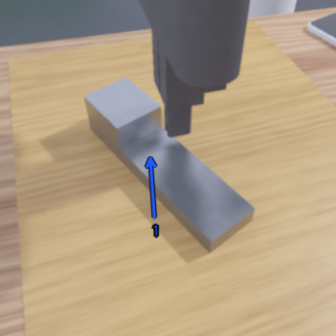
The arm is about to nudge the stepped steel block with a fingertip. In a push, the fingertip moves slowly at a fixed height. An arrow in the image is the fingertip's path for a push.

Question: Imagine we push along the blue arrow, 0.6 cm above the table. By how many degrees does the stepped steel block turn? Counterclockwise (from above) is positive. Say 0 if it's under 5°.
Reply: 18
